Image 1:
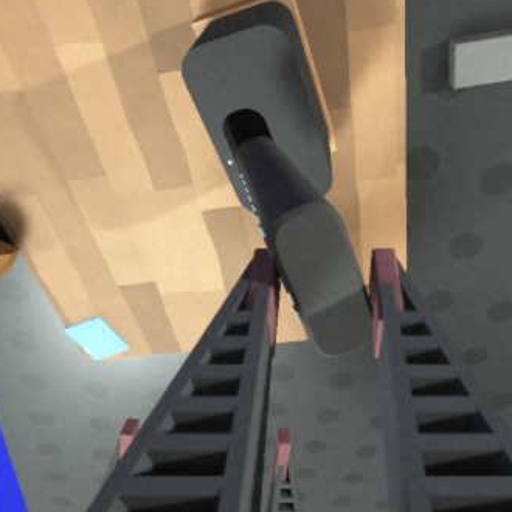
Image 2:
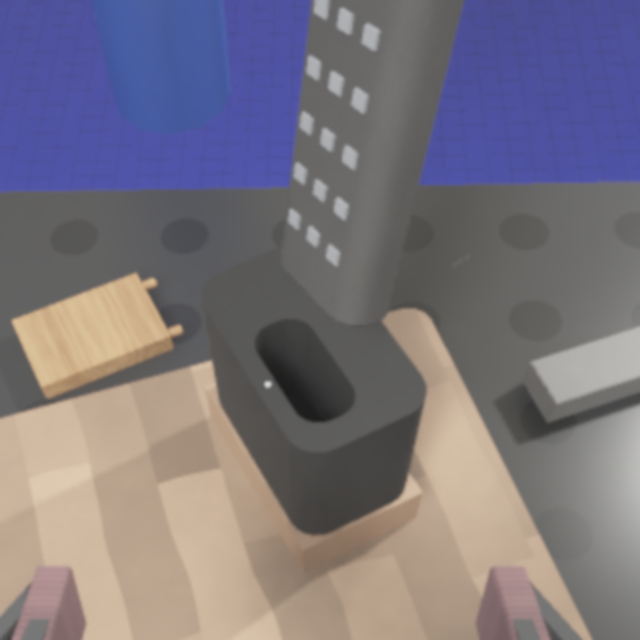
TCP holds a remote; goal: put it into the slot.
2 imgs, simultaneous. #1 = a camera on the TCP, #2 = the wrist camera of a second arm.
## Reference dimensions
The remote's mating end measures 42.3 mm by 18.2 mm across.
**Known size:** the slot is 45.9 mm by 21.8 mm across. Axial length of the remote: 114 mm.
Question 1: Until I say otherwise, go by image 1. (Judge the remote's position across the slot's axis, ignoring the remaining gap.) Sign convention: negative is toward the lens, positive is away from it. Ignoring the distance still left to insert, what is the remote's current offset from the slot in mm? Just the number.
-2.2
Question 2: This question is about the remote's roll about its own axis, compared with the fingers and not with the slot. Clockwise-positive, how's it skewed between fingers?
-19°
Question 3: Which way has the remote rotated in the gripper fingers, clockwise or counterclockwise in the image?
Counterclockwise
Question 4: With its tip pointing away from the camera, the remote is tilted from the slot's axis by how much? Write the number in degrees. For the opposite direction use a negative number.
17
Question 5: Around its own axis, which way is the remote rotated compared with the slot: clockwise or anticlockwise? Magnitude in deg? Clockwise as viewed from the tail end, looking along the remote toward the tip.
1° anticlockwise
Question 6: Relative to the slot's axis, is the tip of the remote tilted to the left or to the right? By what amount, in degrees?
8° left
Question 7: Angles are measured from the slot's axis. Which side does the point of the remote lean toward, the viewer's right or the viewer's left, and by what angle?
The viewer's left, 8°
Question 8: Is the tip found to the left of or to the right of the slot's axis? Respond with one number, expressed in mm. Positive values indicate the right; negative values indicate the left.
8.4
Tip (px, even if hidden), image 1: (269, 184)
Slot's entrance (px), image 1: (255, 154)
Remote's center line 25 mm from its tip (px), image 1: (276, 197)
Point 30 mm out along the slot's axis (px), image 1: (249, 182)
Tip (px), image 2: (331, 290)
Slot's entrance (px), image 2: (303, 369)
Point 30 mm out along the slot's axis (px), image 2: (303, 301)
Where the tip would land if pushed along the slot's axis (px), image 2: (329, 364)
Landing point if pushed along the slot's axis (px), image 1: (273, 153)
